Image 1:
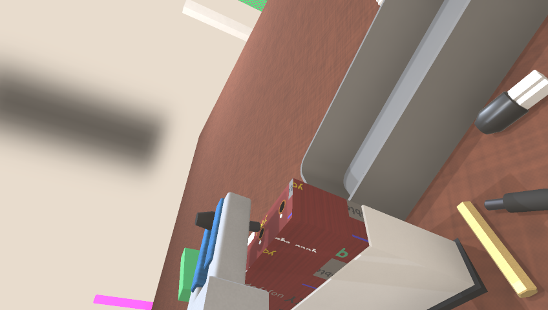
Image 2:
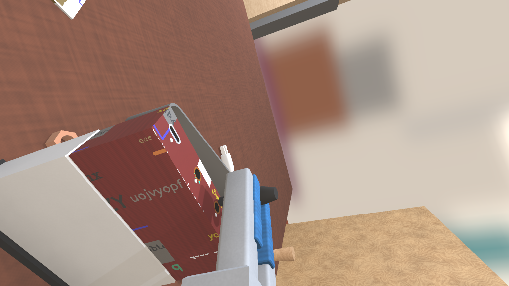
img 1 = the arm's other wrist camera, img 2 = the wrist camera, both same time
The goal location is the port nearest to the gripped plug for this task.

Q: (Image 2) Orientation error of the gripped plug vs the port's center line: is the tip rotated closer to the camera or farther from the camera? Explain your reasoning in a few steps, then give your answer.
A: If it were straight, the gripped plug would be seen about 69° from end-on
It's seen about 59° from end-on
Its rear end leans 69 - 59 = 10° closer to the camera, so its tip points farther from the camera
Answer: Farther

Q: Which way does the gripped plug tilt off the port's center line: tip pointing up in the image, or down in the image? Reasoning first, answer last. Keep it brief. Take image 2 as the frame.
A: Tip at (219, 201)
30 mm back along its center line: (269, 194)
If it were straight, that would be at (270, 188)
The difference has a component of 5.6 px down in the image
At about 1.91 px/mm, that's 5.6 / 1.91 = 2.9 mm
Its rear end leans asin(2.9 / 30) = 6° that way, so its tip points up in the image
Answer: Up

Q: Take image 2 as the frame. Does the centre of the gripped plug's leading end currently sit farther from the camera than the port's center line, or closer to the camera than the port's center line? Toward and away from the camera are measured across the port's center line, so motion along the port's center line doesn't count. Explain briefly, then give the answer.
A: Image 2: tip at (219, 201), port at (216, 207)
Image 1: tip at (259, 227), port at (261, 233)
Let g be the gap along the axis, d the offset away from image 2's camera, and s the offset downward in image 2
s ≈ -2.7 mm
In image 2 it looks 2.3 mm out along the axis: 0.93 g + 0.37 d = 2.3
In image 1 it looks -2.7 mm across the axis (down is positive): -1.0 d + 0.04 s = -2.7
Solving: g = 1.4 mm, d = 2.6 mm
Answer: Farther

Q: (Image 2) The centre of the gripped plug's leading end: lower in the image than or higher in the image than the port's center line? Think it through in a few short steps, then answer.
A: Tip at (219, 201), port at (216, 207)
Gap along the axis ≈ 1.5 mm
Pushed straight in, it lands at (217, 202)
Its miss has a component of 4.8 px up in the image
Scale that way ≈ 1.81 px/mm
Offset = 4.8 / 1.81 = 2.7 mm
Answer: Higher
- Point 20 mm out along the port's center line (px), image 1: (226, 221)
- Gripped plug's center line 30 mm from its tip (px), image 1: (204, 219)
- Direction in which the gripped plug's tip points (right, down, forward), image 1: [0.91, 0.21, 0.36]
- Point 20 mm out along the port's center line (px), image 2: (250, 198)
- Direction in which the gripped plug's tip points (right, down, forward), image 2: [-0.91, 0.22, 0.36]
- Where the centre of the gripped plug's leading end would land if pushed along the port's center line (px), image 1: (261, 228)

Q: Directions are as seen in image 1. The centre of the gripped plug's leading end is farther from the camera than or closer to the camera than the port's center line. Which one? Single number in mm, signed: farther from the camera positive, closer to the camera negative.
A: +2.6

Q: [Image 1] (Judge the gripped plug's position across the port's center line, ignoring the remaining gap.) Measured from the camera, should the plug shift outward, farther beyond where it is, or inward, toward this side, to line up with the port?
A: Inward

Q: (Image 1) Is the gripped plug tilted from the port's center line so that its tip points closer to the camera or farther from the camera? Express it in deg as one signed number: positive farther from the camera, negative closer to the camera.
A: +5

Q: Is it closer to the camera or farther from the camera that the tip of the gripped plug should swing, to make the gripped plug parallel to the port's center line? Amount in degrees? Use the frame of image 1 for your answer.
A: Closer, 5°
